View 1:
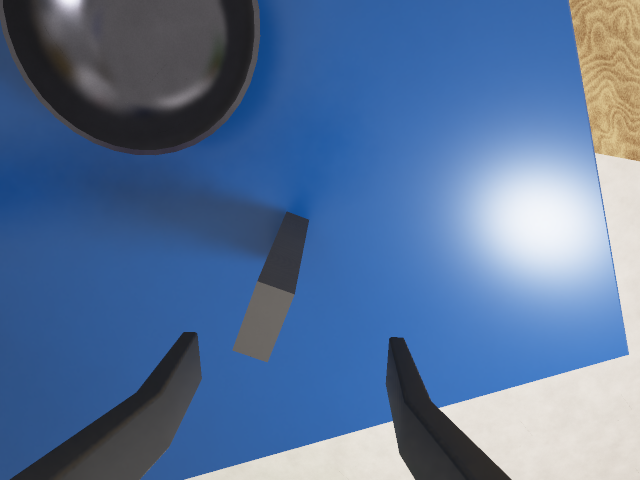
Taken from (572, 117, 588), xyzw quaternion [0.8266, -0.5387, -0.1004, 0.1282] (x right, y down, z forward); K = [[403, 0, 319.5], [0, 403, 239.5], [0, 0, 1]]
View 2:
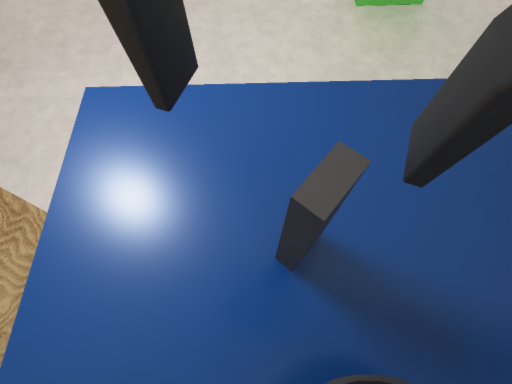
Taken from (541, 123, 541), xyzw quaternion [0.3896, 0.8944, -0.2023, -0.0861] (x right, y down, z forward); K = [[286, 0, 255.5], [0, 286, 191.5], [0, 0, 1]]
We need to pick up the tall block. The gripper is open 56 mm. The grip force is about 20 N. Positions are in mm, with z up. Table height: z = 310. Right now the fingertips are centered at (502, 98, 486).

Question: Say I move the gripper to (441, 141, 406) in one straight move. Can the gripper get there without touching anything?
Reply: No

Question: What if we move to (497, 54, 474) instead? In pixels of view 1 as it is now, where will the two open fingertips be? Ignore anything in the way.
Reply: (326, 392) and (492, 397)

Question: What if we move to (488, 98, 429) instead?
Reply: (229, 304) and (356, 307)

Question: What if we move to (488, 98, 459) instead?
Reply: (210, 343) and (361, 347)

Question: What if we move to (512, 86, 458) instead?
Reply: (262, 301) and (419, 305)

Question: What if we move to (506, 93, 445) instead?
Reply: (246, 291) and (389, 294)

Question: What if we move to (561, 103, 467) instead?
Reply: (262, 158) and (452, 161)

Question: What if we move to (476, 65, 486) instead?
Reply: (270, 452) and (442, 457)
